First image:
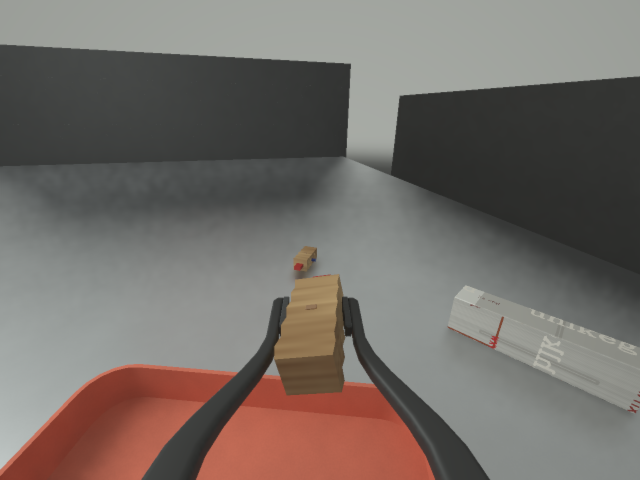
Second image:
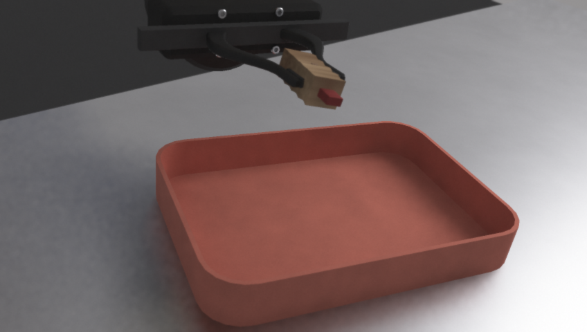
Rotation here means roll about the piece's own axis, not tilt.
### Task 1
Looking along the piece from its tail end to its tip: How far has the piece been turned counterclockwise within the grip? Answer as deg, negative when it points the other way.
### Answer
+12

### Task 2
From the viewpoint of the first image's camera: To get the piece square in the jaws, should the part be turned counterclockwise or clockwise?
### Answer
Clockwise

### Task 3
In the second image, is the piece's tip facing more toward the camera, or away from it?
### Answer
Toward

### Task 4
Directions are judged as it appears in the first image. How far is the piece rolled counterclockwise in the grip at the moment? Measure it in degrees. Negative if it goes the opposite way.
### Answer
+12
